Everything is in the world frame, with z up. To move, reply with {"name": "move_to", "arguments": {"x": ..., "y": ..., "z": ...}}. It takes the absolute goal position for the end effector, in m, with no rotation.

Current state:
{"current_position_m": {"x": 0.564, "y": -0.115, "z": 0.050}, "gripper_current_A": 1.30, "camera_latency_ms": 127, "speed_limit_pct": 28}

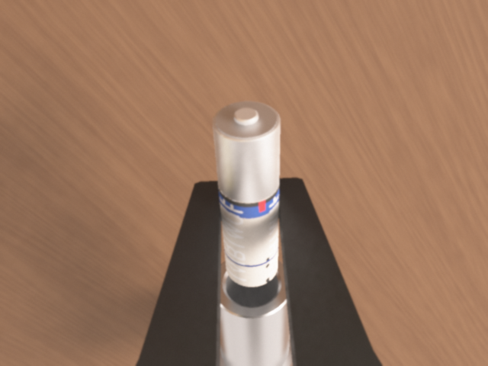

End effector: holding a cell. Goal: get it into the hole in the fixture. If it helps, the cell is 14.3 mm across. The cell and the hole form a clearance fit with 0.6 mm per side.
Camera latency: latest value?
127 ms
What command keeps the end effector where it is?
{"name": "move_to", "arguments": {"x": 0.564, "y": -0.115, "z": 0.050}}
